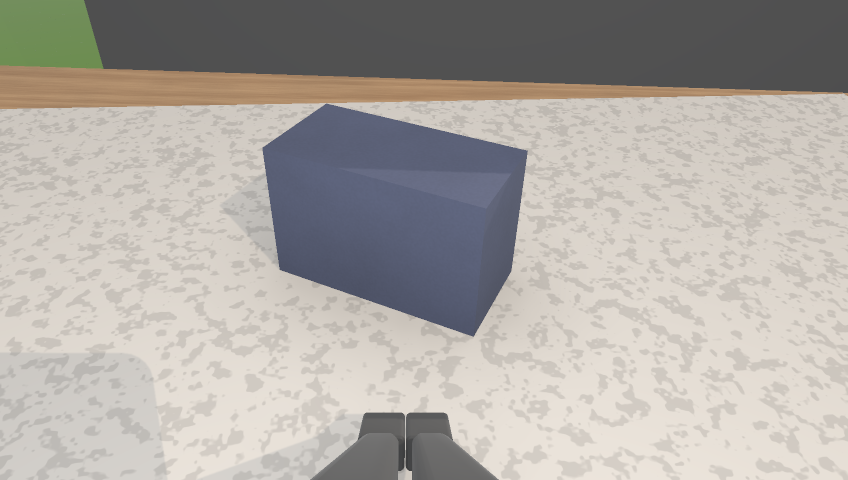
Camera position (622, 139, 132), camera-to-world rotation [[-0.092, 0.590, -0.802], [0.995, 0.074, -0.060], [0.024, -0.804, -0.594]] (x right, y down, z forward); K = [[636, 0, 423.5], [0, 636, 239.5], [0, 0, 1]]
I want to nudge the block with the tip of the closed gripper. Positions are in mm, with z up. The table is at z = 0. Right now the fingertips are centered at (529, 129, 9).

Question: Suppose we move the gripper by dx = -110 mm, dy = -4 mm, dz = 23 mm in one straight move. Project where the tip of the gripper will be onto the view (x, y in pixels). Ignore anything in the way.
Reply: (430, 125)

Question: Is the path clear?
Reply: No
